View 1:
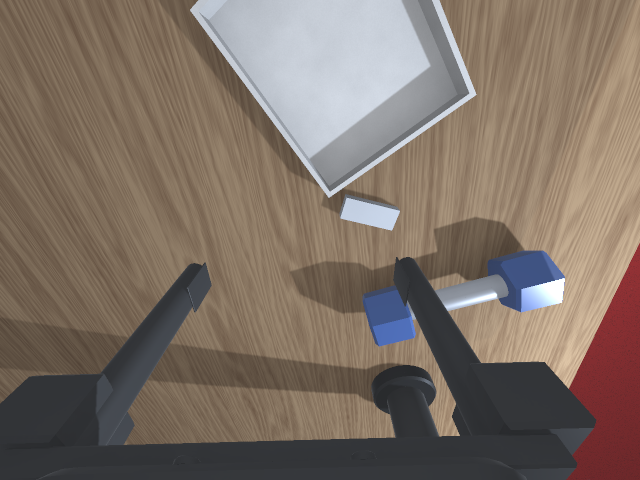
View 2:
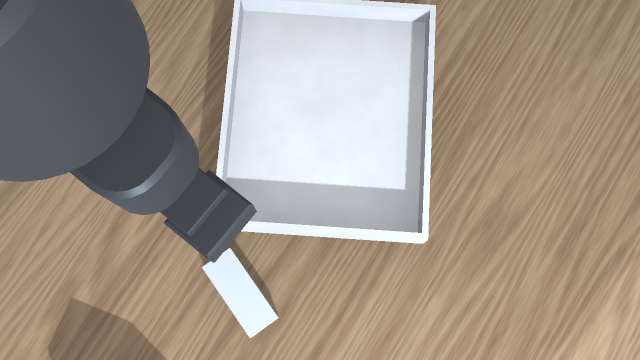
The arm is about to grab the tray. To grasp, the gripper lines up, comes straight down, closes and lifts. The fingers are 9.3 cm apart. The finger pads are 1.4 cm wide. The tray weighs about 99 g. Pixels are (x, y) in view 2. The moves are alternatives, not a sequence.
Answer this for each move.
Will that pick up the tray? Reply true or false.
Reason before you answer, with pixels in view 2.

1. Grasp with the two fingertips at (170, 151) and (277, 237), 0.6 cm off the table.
Way in: a finger hits the tray at (283, 226).
Answer: false

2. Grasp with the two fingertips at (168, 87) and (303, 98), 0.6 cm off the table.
Way in: clear.
The fingers overlap it by 1.6 cm from their tips.
Width at the pads: 0.3 cm
Once gripped, the pads press on it head-on.
Weight: about 99 g
Center of mass: (327, 118), 6.8 cm horizontally from the middle of where it's gripped
The pads can hold that.
Answer: true

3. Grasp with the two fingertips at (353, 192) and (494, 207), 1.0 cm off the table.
Way in: clear.
The fingers overlap it by 1.2 cm from their tips.
Width at the pads: 0.3 cm
Once gripped, the pads press on it head-on.
Weight: about 99 g
Center of mass: (327, 118), 8.5 cm horizontally from the middle of where it's gripped
The pads can hold that.
Answer: true
